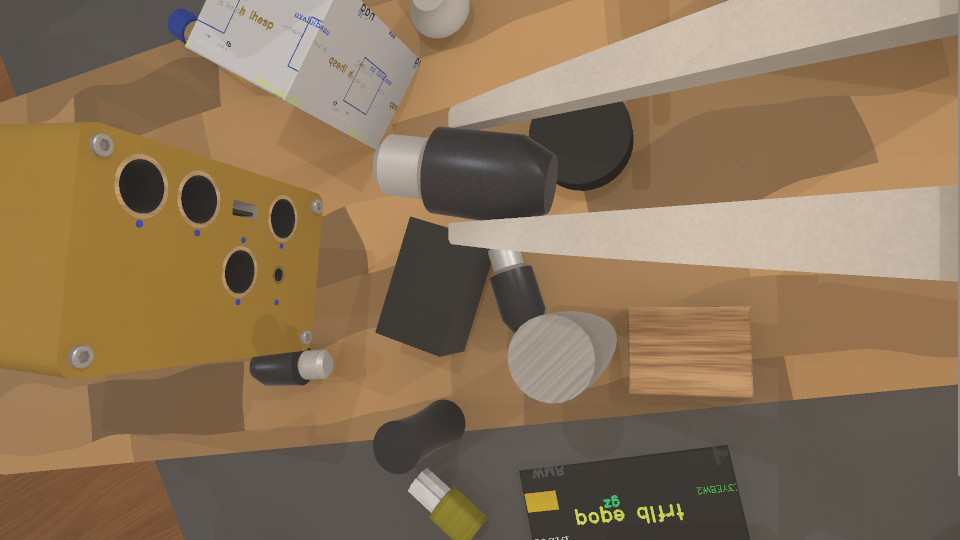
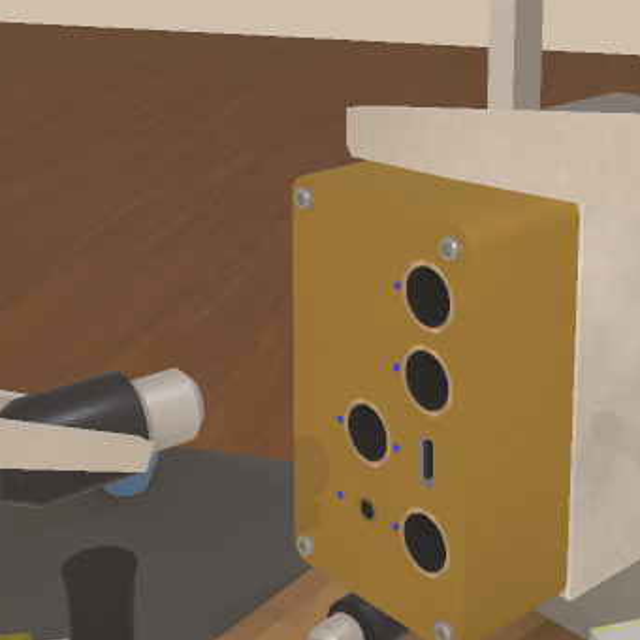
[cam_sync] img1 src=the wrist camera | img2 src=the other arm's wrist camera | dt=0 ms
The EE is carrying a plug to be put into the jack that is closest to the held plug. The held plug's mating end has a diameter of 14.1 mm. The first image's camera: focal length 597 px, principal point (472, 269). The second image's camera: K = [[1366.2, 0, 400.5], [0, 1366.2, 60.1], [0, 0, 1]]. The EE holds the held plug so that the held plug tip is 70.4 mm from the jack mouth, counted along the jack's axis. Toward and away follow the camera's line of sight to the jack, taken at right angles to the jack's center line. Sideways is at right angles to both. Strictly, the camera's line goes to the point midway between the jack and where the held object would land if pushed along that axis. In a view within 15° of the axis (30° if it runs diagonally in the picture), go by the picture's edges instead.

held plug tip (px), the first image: (382, 163)
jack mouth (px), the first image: (142, 186)
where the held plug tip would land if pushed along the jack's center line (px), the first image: (149, 163)
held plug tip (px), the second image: (191, 401)
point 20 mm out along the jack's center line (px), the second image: (363, 318)
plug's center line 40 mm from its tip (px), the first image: (549, 184)
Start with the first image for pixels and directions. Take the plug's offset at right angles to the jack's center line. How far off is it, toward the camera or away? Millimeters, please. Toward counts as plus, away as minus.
-3 mm
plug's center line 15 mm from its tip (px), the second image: (120, 423)
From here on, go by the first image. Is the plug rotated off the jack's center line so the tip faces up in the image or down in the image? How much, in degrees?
up, 6°
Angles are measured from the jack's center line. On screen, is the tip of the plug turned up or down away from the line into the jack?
up
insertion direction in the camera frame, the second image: [0.73, -0.13, 0.67]
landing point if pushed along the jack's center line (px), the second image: (448, 310)
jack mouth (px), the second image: (427, 296)
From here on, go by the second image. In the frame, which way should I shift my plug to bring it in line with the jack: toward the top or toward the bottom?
top
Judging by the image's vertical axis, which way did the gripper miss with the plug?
Down
